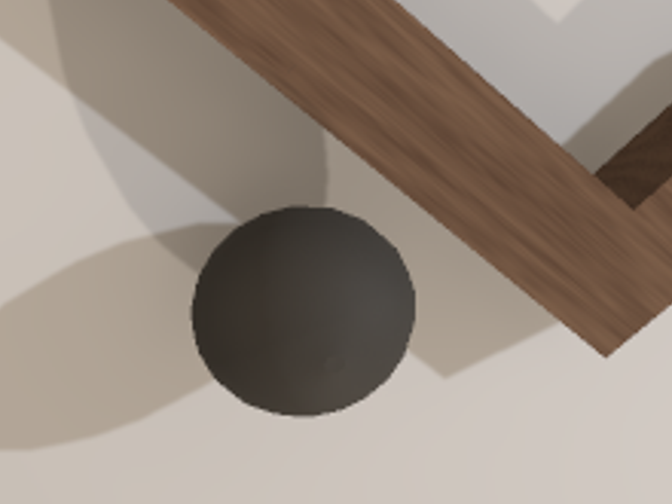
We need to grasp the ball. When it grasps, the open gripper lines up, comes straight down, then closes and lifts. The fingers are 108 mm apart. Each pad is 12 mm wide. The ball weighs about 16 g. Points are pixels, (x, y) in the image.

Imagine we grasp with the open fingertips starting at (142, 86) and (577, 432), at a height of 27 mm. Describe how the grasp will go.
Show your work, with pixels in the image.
Way in: clear.
The fingers overlap it by 8 mm from their tips.
They meet a corner or a slope.
That's too steep for friction to hold.
Answer: It slips out of the fingers as they lift.
